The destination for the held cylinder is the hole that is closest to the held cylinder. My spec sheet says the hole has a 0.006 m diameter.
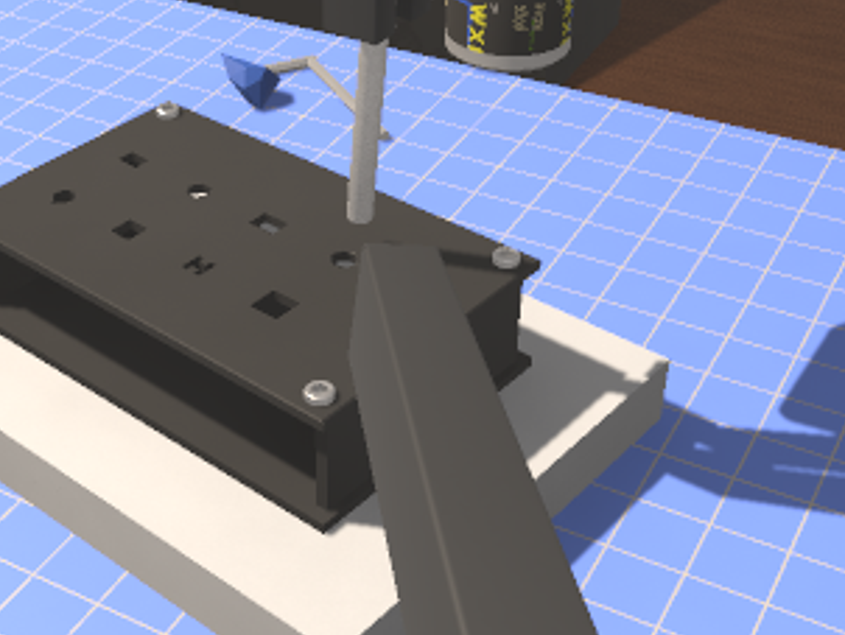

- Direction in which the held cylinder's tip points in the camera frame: [-0.01, 0.75, 0.66]

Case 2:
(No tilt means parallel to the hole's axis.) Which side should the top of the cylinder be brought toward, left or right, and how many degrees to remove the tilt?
Left, 3°

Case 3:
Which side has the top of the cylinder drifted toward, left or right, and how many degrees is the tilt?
Right, 3°
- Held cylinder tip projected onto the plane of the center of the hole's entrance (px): [359, 247]
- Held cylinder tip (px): [359, 216]

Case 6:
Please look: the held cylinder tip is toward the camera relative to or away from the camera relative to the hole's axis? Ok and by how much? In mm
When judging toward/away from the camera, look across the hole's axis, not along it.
Away, 4.8 mm

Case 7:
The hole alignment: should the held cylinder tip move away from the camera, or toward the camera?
Toward

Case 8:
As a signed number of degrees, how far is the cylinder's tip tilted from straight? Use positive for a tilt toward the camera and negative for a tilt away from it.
-6°

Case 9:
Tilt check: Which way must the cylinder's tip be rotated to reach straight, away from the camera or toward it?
The tip must be rotated 6° toward the camera.
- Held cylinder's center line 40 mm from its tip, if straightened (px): [360, 52]
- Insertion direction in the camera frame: [0.04, 0.82, 0.58]
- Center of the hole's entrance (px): [344, 258]
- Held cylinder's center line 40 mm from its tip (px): [372, 62]
